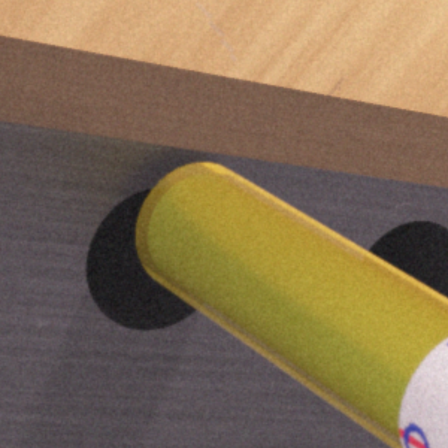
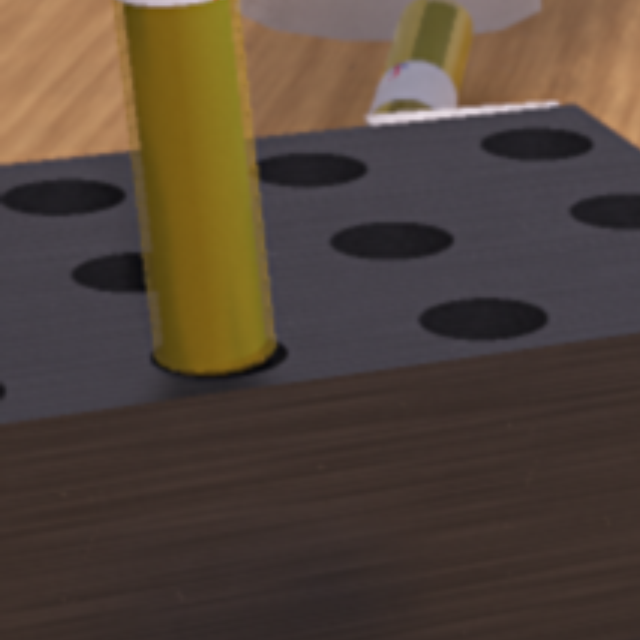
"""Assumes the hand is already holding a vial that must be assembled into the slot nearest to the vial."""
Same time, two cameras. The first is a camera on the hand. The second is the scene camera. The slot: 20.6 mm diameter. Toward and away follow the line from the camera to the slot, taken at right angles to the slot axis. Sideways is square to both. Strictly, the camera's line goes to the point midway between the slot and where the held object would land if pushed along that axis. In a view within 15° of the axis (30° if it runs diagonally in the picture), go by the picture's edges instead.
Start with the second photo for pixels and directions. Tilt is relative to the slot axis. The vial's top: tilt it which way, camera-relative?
Away from the camera.
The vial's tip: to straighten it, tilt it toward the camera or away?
Toward, by 2°.
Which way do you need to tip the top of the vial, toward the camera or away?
away
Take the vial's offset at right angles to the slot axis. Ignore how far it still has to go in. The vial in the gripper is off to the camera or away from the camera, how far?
To the camera, 6.6 mm.
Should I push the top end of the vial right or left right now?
Right
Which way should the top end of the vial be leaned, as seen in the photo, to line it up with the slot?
Right
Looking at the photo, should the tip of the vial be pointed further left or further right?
It should be pointed further left.
